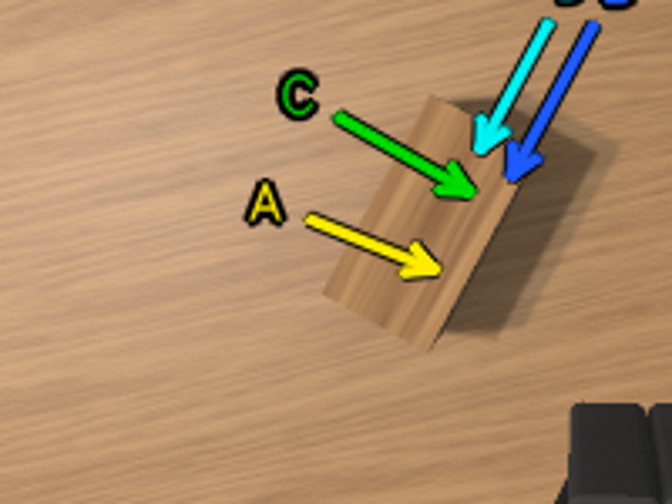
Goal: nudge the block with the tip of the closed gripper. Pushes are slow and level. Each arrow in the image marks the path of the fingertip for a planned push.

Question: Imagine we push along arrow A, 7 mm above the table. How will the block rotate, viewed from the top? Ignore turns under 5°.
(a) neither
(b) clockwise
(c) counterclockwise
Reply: c
